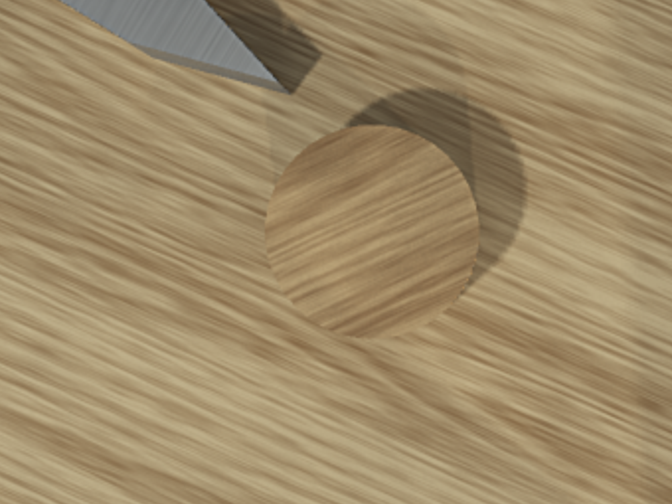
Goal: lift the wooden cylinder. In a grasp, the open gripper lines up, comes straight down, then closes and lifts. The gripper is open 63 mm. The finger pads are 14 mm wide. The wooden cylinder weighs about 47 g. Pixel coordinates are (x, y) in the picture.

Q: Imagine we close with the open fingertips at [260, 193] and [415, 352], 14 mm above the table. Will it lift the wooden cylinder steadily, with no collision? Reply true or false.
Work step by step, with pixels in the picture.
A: Way in: clear.
The fingers overlap it by 16 mm from their tips.
Width at the pads: 54 mm
Once gripped, the pads press on it about 15° from head-on.
Weight: about 47 g
Center of mass: [376, 233], 15 mm horizontally from the middle of where it's gripped
The pads can hold that.
Answer: true
